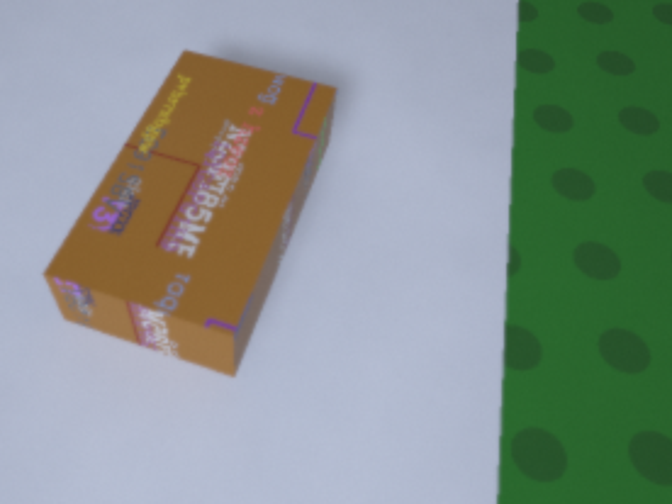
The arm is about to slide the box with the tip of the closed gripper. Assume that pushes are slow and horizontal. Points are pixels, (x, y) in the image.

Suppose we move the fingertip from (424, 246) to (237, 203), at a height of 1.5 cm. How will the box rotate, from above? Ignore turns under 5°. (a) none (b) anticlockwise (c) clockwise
a
